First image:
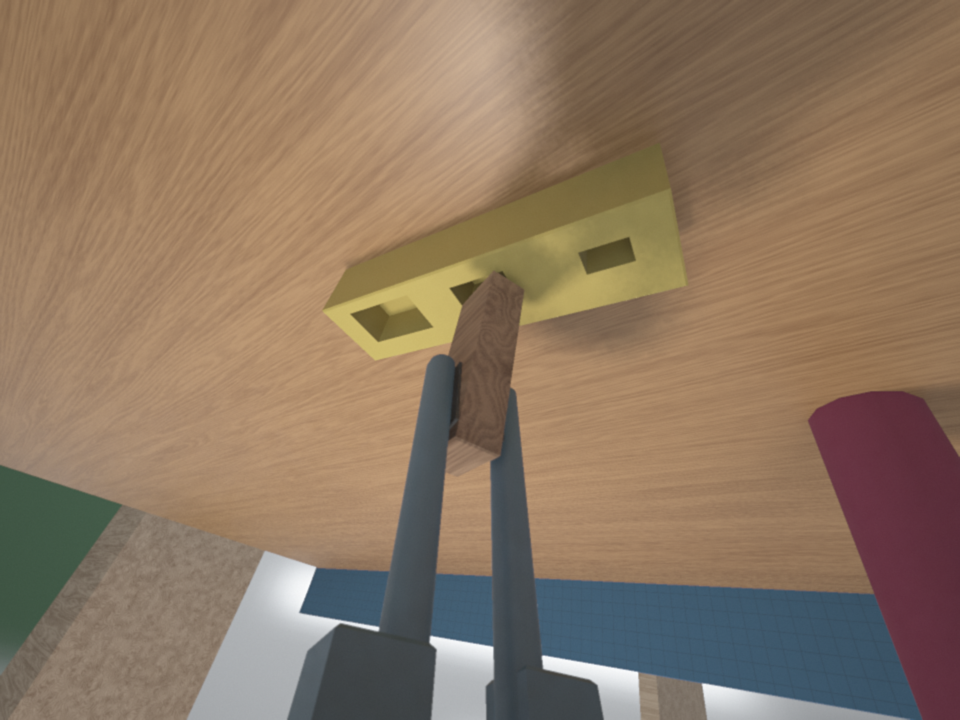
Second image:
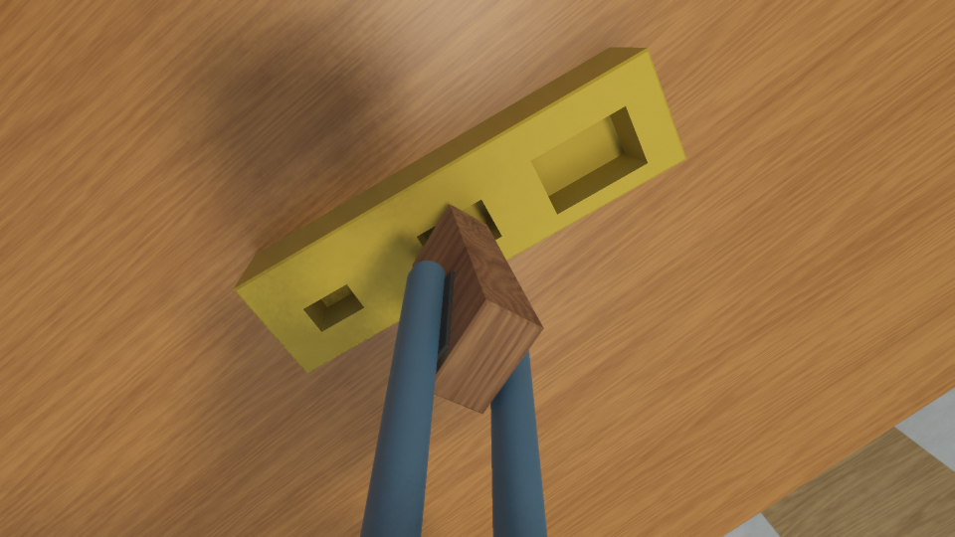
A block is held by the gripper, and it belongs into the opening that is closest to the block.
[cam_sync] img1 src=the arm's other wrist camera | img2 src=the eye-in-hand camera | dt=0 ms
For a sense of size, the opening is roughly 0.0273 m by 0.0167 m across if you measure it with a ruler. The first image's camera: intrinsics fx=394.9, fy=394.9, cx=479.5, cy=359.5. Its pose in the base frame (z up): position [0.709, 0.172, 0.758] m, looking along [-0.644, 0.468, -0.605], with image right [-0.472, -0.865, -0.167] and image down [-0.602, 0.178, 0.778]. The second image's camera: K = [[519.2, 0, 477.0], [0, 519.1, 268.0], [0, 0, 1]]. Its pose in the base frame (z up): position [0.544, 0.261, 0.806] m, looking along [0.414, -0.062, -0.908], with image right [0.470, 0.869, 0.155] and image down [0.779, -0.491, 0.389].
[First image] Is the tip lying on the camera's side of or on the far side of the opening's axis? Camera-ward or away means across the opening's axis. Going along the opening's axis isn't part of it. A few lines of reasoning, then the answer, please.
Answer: The first image: tip at [492, 297], opening at [483, 293]
The second image: tip at [449, 244], opening at [459, 236]
Let g be the gap along the axis, d the offset away from the first image's camera, and s the offset to the right in the first image
s ≈ 4.1 mm
In the first image it looks 0.7 mm out along the axis: 0.69 g + 0.73 d - 0.01 s = 0.7
In the second image it looks 1.3 mm out along the axis: 0.35 g - 0.83 d - 0.43 s = 1.3
Solving: g = 3.4 mm, d = -2.2 mm
So: Camera's side

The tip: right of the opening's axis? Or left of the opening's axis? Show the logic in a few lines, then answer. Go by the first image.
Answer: Tip at [492, 297], opening at [483, 293]
Gap along the axis ≈ 3.5 mm
Pushed straight in, it lands at [493, 291]
Its miss has a component of 9.2 px right
Scale that way ≈ 2.23 px/mm
Offset = 9.2 / 2.23 = 4.1 mm
So: Right

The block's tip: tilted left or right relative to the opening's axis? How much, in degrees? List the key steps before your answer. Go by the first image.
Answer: Tip at [492, 297]
50 mm back along its center line: [471, 390]
If it were straight, that would be at [471, 390]
The difference has a component of 0.0 px right
At about 2.74 px/mm, that's 0.0 / 2.74 = 0.0 mm
Its rear end leans asin(0.0 / 50) = 0° that way
So: 0°

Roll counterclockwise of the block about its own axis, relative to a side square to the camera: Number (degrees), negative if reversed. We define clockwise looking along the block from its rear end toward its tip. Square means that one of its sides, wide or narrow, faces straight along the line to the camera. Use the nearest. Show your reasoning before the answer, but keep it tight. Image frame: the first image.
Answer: Across its tip, its midline runs from [478, 288] to [505, 305]
Square to the camera, that would run from [476, 293] to [508, 300]
So it's rolled about 24° clockwise
So: -24

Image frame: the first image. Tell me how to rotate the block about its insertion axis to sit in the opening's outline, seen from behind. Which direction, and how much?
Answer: Clockwise, 29 degrees

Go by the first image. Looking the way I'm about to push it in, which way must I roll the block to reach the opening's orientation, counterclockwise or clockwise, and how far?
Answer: Clockwise, 29°.
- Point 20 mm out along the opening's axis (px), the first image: [475, 325]
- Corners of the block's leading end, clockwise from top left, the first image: [494, 271], [522, 288], [490, 319], [464, 304]
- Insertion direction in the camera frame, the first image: [0.17, -0.78, 0.61]
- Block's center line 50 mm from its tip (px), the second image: [468, 307]
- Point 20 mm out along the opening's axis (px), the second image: [467, 256]
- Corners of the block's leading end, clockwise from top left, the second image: [449, 205], [484, 224], [448, 280], [414, 263]
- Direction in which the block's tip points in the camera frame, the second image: [-0.16, -0.39, 0.91]
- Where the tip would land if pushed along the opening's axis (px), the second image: [448, 241]
